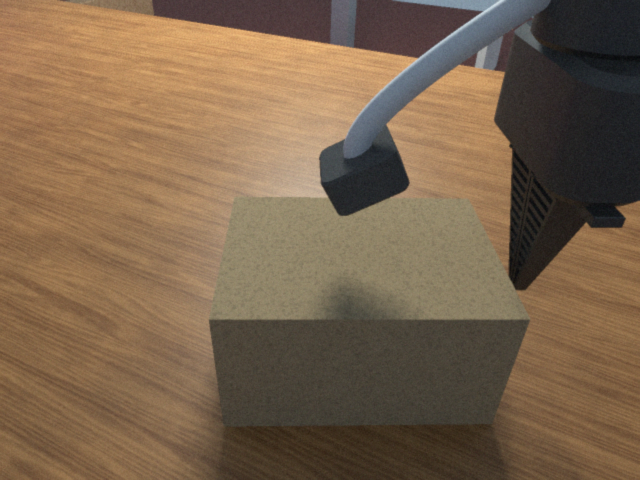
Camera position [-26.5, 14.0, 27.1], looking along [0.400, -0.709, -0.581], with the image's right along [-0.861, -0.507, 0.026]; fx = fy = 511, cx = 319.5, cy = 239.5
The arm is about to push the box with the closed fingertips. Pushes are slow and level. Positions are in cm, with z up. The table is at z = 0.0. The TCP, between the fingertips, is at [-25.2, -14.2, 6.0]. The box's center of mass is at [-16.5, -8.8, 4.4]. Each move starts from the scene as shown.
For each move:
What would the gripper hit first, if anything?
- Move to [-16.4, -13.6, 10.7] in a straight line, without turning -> The box
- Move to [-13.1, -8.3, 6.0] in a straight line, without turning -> The box
